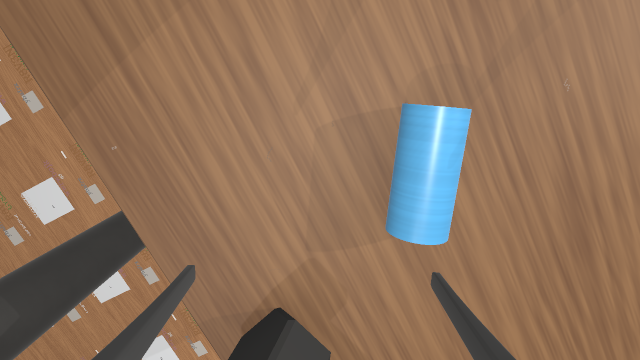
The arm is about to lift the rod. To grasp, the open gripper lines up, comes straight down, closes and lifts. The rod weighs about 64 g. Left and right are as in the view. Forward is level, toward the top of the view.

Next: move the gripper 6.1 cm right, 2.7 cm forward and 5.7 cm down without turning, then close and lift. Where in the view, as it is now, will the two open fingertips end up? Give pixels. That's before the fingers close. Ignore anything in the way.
(346, 169) and (516, 175)

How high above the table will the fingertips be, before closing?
3.1 cm

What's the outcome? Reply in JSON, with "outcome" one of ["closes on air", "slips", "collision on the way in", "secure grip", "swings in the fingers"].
{"outcome": "slips"}

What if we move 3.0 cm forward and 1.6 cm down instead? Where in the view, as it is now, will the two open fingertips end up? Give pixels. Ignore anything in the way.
(203, 184) and (423, 191)

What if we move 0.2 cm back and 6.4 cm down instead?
(236, 218) and (394, 223)

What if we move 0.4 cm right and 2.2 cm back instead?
(209, 322) and (436, 328)

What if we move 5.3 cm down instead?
(230, 222) and (399, 227)
